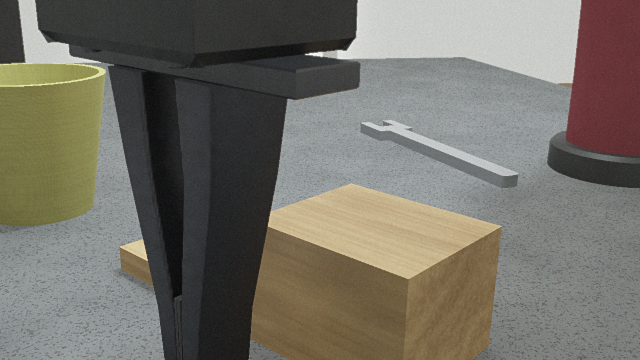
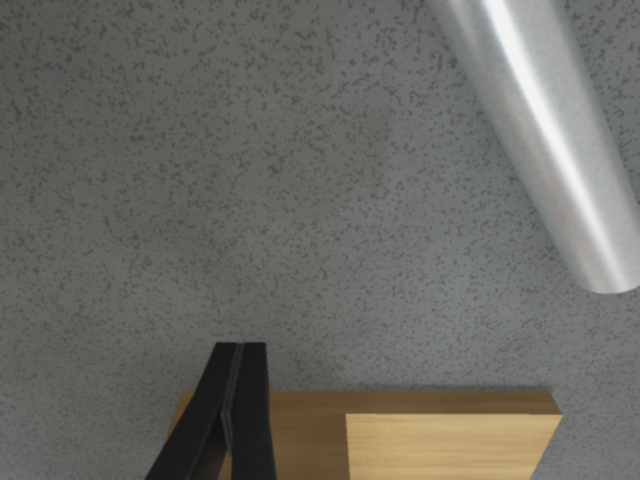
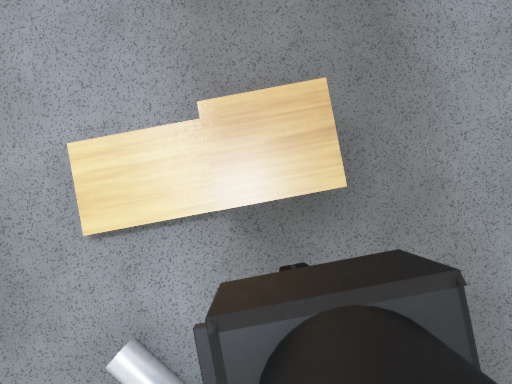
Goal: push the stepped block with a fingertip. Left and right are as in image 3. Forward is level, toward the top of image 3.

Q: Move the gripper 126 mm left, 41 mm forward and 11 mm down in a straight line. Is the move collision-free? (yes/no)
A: yes
